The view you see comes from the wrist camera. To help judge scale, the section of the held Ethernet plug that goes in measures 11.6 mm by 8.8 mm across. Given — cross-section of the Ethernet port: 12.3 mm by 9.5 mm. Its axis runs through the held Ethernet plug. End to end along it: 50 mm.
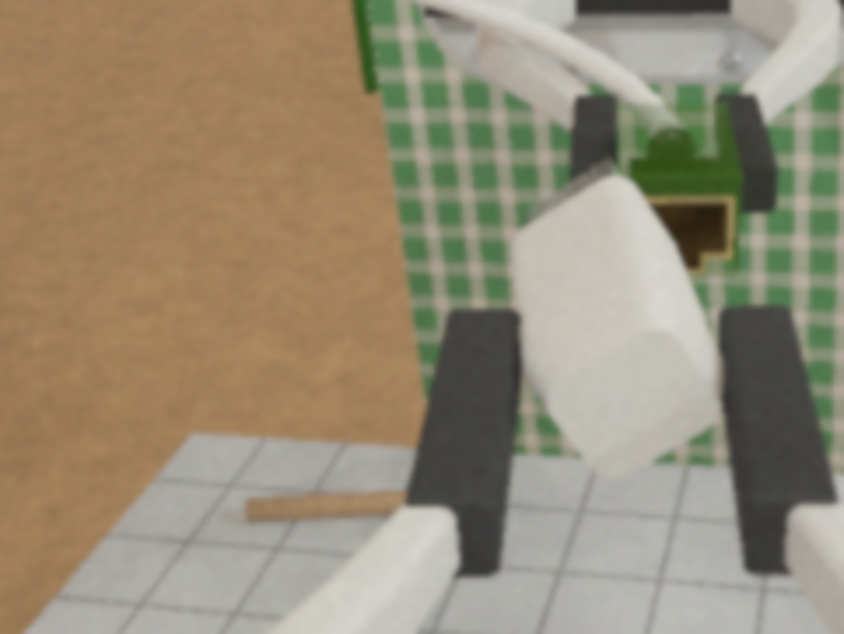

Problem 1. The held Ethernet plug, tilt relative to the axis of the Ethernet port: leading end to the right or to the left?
Left

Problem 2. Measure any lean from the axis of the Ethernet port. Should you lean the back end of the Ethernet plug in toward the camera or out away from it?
away

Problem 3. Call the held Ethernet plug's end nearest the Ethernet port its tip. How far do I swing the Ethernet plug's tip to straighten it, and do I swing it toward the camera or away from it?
4.1°, toward the camera

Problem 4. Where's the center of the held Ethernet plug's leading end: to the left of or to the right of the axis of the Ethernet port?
Left

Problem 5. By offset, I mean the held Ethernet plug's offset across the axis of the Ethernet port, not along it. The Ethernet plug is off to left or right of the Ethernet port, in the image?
Left

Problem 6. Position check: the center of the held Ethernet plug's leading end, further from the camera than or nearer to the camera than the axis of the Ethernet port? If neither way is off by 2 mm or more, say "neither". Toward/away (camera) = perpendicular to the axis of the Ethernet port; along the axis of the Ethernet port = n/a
Nearer

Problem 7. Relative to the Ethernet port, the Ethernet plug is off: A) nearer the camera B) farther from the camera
A

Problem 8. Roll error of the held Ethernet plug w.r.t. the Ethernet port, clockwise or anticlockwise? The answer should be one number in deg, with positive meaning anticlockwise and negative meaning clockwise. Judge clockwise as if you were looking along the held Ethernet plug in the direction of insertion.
+31.1

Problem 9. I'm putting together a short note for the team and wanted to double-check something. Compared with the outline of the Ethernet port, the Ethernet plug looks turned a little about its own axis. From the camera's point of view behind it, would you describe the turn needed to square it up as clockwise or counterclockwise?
Clockwise
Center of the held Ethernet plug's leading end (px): (582,205)
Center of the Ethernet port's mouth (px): (679,228)
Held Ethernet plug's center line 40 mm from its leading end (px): (620,354)
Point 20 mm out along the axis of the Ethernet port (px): (687,304)
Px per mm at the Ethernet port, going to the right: 7.9
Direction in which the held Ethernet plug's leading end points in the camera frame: [-0.10, -0.40, 0.91]
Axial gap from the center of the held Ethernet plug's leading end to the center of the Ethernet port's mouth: 7.7 mm
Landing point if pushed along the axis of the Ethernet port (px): (583,179)
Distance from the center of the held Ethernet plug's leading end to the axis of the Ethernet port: 13.8 mm
